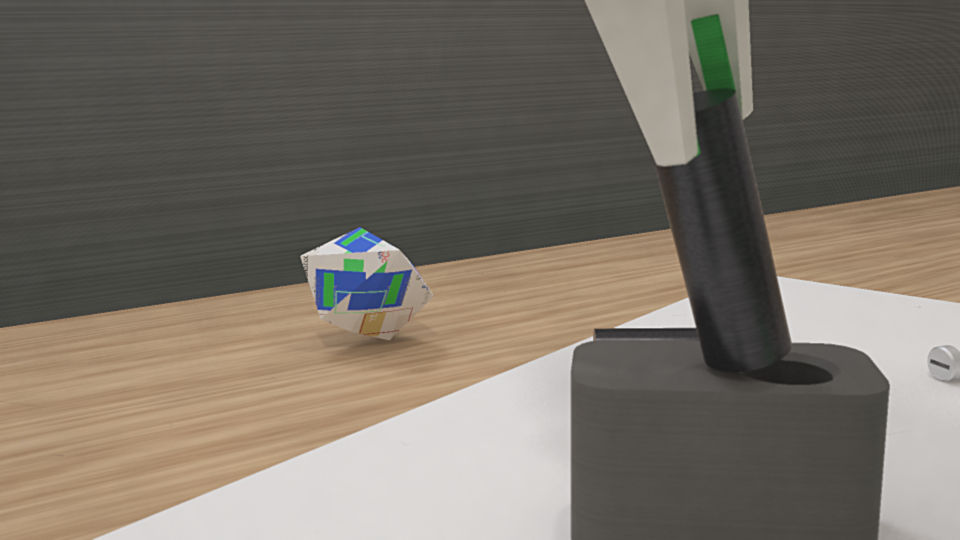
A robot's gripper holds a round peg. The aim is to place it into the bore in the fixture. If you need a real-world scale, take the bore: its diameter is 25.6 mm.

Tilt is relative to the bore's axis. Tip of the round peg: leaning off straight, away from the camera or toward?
Away
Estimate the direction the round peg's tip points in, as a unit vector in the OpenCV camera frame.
[0.29, 0.91, 0.30]
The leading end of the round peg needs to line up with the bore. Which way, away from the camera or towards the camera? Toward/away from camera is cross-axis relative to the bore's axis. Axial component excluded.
Away
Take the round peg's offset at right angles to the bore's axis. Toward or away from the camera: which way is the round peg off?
Toward the camera
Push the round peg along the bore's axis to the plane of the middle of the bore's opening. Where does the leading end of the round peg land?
(746, 369)
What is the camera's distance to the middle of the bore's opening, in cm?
29.6 cm
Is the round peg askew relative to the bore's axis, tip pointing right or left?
Right
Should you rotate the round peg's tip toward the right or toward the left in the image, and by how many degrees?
Toward the left, 14°
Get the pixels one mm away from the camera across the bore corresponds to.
1.1
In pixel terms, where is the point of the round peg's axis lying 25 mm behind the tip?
(728, 271)
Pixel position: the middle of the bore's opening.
(786, 367)
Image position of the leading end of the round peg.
(747, 351)
